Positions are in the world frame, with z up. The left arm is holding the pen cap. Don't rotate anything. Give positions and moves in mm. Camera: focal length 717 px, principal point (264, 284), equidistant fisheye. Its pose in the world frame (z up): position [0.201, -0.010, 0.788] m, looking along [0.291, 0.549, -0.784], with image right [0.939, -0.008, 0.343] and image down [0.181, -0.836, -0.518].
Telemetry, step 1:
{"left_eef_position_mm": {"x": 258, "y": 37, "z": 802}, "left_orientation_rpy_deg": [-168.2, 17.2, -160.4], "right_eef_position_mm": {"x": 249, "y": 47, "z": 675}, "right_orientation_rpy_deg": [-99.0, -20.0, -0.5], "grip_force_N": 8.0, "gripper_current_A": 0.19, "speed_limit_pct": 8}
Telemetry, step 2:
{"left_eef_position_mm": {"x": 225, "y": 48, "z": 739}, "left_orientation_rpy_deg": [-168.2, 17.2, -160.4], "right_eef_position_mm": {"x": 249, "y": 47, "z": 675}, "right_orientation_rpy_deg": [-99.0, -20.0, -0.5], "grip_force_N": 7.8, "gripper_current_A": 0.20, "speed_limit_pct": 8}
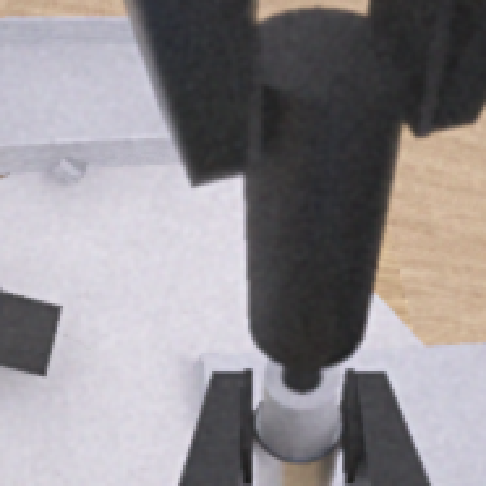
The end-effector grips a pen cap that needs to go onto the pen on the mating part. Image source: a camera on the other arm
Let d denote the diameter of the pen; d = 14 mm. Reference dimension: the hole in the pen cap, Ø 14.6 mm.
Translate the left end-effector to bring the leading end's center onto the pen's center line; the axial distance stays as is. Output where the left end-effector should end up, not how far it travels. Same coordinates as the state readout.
{"x": 225, "y": 48, "z": 739}
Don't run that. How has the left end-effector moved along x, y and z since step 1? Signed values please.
{"x": -33, "y": 11, "z": -63}
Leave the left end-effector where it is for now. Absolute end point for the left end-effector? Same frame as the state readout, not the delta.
{"x": 225, "y": 48, "z": 739}
